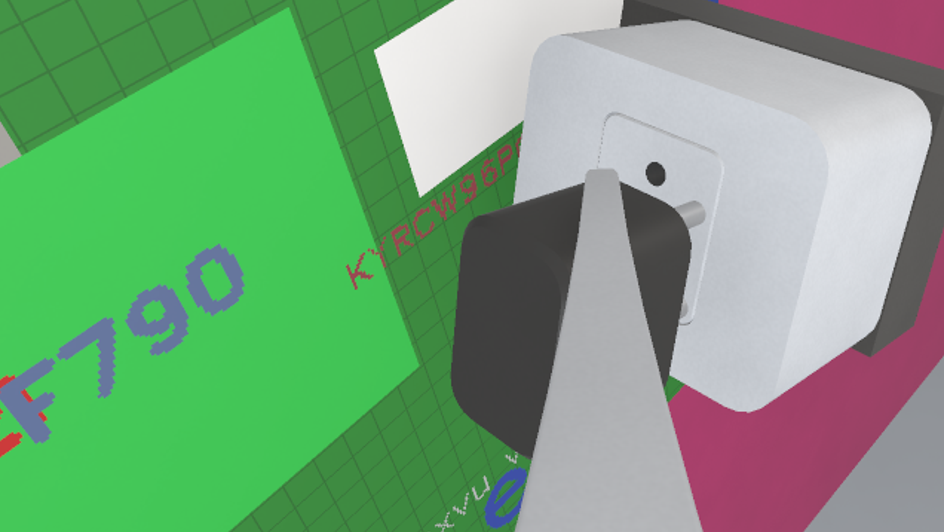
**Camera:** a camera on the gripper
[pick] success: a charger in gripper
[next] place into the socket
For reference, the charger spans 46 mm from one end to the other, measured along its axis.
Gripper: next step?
Swing the charger's tail end 2 degrees nearer to the camera, pivoting on its tip. Move the charger 9.9 mm toward the top of the picture and 13.1 mm further from the camera. Then guide it straight in.
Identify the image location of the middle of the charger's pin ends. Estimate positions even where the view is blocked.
(688, 259)
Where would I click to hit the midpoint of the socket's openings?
(647, 218)
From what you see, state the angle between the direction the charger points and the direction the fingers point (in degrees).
44 degrees
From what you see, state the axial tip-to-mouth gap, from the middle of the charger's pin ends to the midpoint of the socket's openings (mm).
9.2 mm
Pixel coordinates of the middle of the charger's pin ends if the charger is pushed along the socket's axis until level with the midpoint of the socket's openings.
(716, 247)
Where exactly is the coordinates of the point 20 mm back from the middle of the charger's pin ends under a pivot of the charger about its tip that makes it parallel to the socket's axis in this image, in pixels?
(619, 289)
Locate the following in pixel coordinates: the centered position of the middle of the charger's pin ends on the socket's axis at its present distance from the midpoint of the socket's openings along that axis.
(618, 229)
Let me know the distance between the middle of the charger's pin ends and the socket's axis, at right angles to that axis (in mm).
16.4 mm
